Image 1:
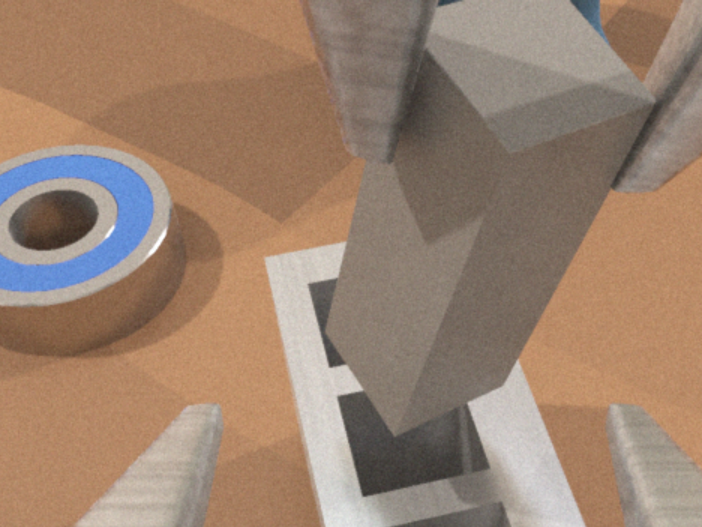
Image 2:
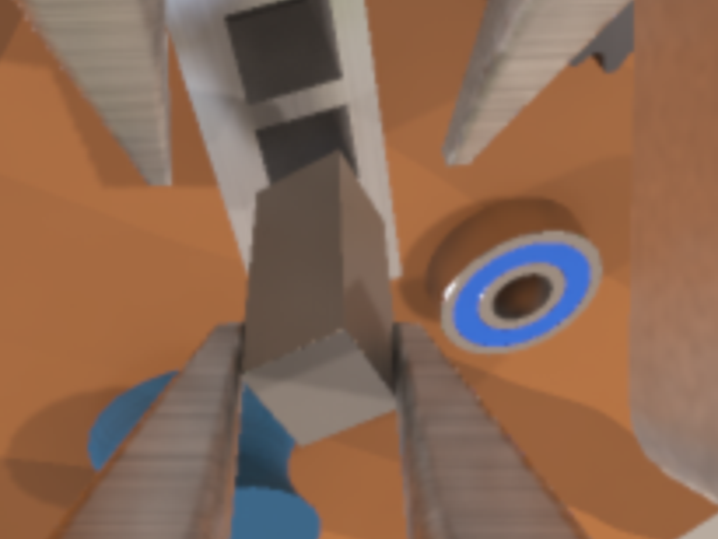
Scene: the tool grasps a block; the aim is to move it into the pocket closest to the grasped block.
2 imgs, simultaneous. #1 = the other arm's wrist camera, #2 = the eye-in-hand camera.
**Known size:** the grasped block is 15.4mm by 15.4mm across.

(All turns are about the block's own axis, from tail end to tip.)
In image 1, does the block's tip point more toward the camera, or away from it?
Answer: Away
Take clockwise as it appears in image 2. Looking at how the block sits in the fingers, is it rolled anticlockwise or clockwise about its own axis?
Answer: Anticlockwise
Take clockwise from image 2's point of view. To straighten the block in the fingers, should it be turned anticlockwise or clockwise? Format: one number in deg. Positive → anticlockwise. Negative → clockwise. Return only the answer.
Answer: -30
